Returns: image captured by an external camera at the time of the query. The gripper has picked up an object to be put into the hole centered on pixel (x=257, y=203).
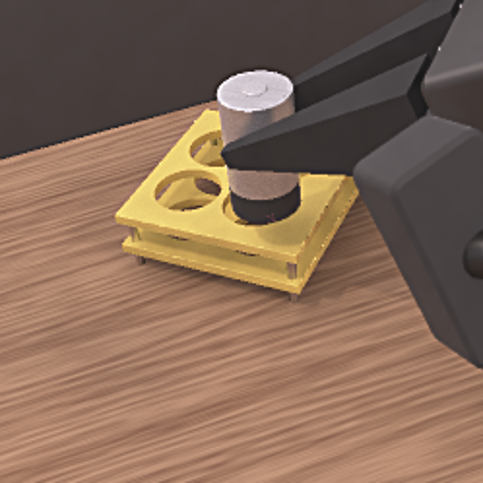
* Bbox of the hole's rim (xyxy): [222, 182, 292, 226]
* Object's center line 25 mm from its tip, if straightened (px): [261, 159]
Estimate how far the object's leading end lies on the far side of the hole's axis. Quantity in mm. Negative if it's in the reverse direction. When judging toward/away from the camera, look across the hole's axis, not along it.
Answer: -21.6
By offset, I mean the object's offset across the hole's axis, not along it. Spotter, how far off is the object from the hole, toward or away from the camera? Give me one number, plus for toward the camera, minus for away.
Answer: +21.6 mm
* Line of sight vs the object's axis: 53.0°
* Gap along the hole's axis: 16.6 mm
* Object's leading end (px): [266, 202]
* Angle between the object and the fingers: 66.1°
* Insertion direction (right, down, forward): [0.12, 0.75, 0.65]
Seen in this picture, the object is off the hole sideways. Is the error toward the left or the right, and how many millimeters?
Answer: Toward the right, 4.4 mm
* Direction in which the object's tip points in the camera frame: [0.12, 0.75, 0.65]
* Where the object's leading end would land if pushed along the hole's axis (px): [269, 229]
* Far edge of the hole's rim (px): [255, 182]
